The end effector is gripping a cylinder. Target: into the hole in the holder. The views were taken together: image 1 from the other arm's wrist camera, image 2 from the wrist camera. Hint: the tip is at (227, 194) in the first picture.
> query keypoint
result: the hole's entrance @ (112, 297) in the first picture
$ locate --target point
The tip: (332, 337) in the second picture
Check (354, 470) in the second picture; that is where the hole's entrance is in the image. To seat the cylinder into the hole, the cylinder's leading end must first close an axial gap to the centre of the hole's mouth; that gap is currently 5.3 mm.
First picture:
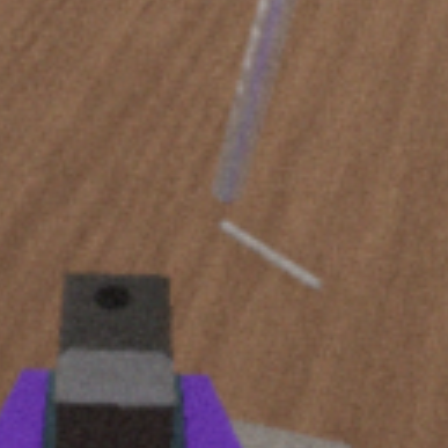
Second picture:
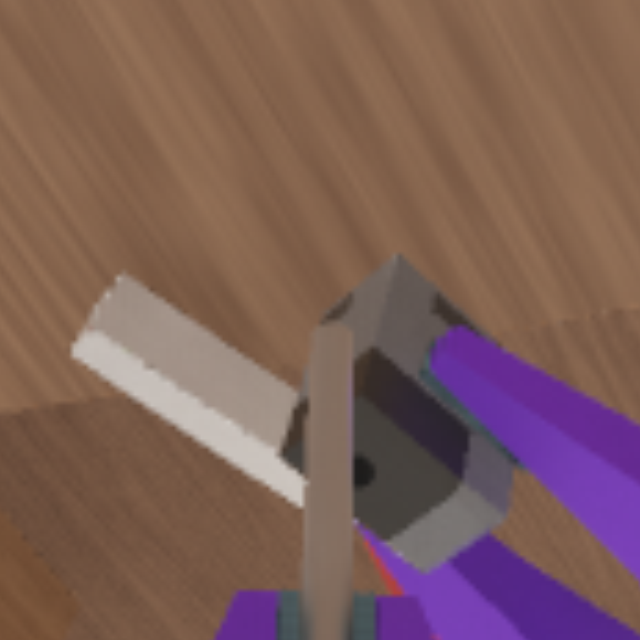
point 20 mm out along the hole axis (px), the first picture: (116, 168)
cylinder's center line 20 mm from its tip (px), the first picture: (258, 77)
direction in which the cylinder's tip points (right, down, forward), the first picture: [-0.23, 0.82, 0.52]
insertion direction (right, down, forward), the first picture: [-0.11, 0.89, 0.45]
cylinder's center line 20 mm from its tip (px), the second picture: (329, 455)
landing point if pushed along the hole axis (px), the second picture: (341, 309)
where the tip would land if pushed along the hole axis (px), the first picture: (223, 224)
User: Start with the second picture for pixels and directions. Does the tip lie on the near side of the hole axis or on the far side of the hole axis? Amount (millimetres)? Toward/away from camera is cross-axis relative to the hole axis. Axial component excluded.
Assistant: 21 mm to the near side
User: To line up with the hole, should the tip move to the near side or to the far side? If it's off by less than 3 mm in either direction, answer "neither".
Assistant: far side
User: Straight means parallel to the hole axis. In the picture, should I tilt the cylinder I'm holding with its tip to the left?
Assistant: No
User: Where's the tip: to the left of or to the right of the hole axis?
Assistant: left
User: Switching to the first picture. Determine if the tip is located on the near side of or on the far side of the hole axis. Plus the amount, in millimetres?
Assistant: 17 mm to the far side
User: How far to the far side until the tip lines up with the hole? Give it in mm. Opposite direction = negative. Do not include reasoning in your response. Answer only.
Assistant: -17
